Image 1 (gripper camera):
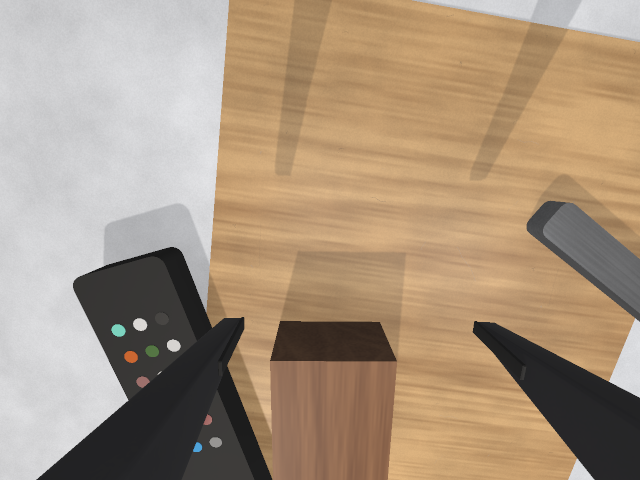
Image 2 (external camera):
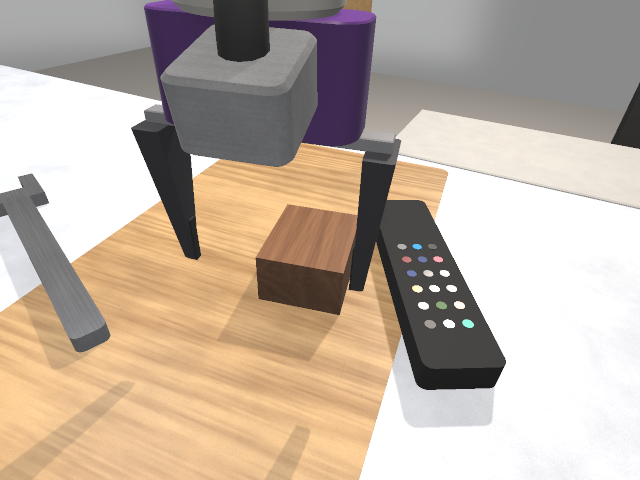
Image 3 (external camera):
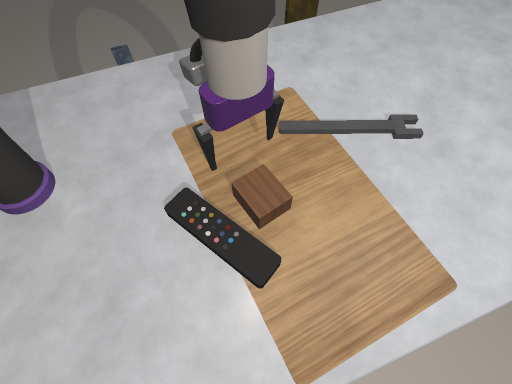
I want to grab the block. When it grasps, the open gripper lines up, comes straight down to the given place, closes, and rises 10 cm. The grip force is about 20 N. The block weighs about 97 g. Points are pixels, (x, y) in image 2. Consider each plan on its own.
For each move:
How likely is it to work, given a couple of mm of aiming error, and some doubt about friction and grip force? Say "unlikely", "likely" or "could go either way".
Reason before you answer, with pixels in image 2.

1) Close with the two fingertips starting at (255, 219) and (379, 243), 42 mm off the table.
Way in: clear.
Between the pads: nothing. They close 4 mm short of it.
Answer: unlikely

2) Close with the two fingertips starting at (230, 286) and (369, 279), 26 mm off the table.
Way in: clear.
The fingers overlap it by 12 mm from their tips.
They meet a corner or a slope.
That's too steep for friction to hold.
Answer: unlikely

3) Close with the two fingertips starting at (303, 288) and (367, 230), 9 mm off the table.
Way in: a finger hits the block at (306, 258).
Answer: unlikely

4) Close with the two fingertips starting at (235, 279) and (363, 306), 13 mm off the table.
Way in: clear.
The fingers overlap it by 25 mm from their tips.
Width at the pads: 58 mm
Once gripped, the pads press on it head-on.
Weight: about 97 g
Center of mass: (311, 255), 35 mm horizontally from the middle of where it's gripped
The pads can hold that.
Answer: likely

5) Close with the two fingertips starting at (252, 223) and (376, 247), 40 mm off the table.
Way in: clear.
Between the pads: nothing. They close 2 mm short of it.
Answer: unlikely
